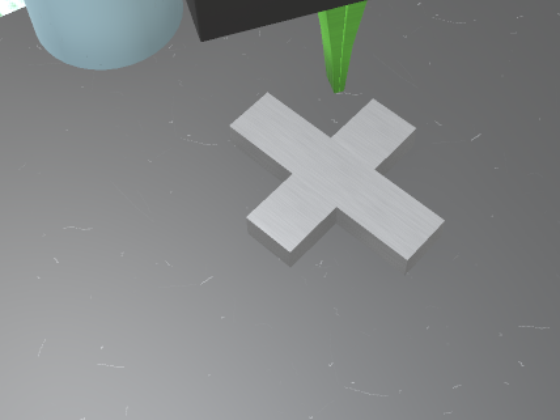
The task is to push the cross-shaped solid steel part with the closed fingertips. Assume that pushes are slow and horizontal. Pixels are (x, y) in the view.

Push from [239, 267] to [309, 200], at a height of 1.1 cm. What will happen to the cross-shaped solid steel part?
It slides along with almost no turn.
